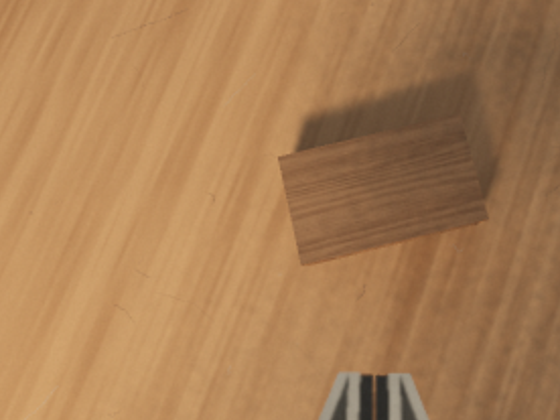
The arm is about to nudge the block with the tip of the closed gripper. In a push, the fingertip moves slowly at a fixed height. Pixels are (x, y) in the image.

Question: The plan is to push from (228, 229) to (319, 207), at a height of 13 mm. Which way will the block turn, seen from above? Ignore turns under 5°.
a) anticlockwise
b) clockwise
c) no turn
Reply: c
